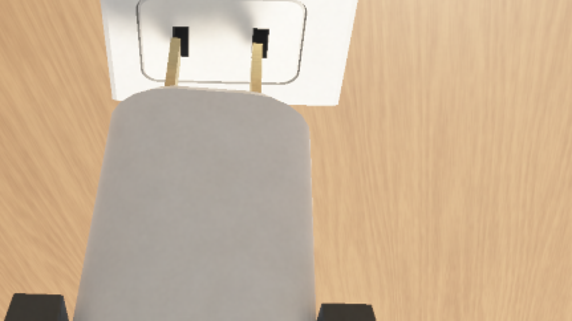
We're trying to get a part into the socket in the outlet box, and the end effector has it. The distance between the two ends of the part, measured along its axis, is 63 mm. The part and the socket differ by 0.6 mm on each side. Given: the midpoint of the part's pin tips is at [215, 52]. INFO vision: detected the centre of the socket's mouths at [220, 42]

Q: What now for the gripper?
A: Tilt the part's rear end 2.4° right and 2.1° to the far side, pivoting on its leading end. Move the part 0.7 mm right and 0.7 mm to the far side. Then slide it straight in.
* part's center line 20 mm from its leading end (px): [207, 159]
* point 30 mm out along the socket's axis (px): [217, 213]
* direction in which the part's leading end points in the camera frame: [0.08, -0.66, 0.74]
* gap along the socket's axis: 2.7 mm
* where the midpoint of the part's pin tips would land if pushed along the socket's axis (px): [216, 39]
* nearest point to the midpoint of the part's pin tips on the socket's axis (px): [220, 55]
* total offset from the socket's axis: 1.0 mm
